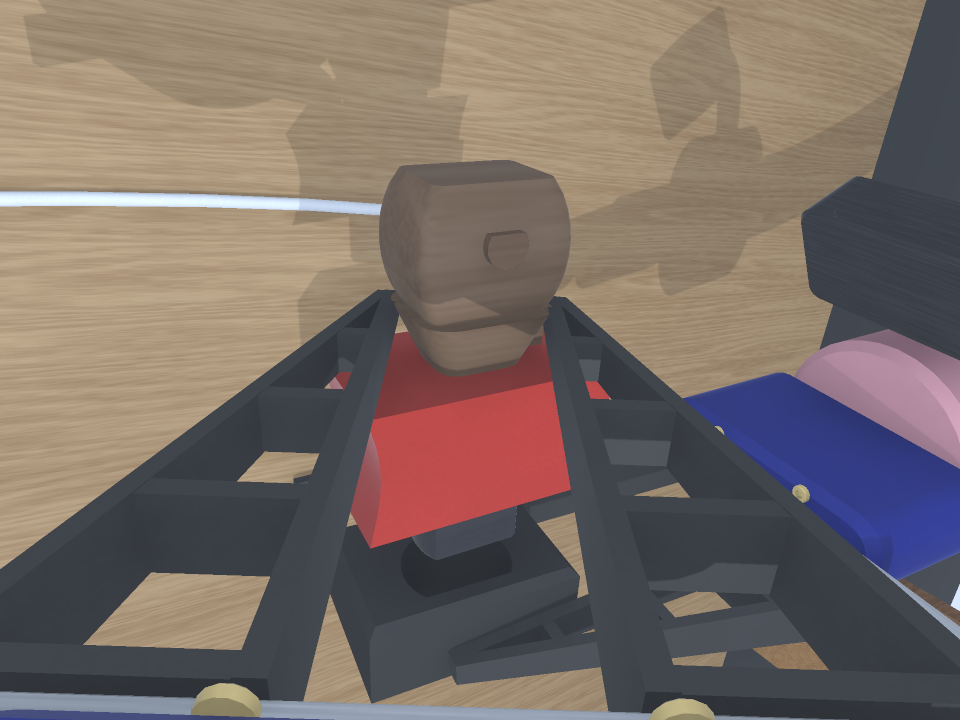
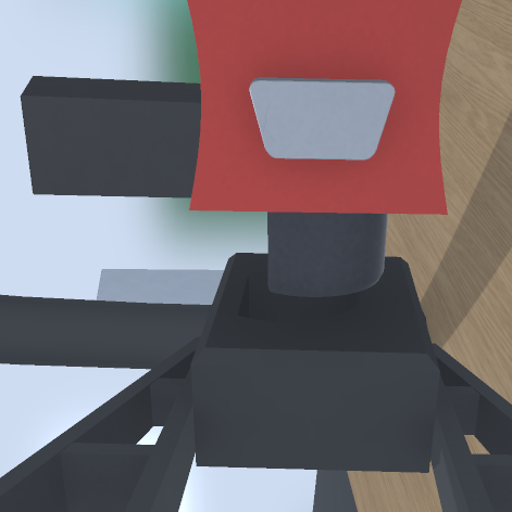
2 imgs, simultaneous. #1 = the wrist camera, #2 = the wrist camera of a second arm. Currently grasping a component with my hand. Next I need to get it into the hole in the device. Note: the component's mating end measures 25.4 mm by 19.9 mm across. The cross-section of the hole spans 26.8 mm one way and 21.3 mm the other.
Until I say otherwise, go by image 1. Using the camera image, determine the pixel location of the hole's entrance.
[456, 562]

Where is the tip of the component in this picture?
[462, 530]

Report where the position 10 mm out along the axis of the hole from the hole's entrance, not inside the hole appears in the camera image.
[457, 529]

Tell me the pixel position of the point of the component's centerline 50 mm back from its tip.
[469, 343]

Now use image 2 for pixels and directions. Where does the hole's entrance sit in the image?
[286, 294]

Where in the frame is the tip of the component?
[310, 272]

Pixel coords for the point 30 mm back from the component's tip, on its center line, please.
[315, 90]

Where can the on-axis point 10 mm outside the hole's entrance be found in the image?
[287, 240]

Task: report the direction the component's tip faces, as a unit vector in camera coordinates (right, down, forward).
[-0.02, 0.89, 0.46]

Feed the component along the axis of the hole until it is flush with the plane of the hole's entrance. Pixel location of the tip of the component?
[310, 301]

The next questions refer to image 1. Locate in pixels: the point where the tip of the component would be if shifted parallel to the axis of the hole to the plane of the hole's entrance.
[461, 548]

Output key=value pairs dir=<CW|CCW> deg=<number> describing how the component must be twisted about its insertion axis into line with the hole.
dir=CW deg=2

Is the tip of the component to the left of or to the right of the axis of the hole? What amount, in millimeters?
Right, 1.1 mm

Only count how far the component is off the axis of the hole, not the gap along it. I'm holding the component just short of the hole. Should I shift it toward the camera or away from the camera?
I should shift it toward the camera.

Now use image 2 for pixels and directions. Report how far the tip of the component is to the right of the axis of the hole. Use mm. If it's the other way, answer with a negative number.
4.2

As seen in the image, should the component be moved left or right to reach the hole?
Left
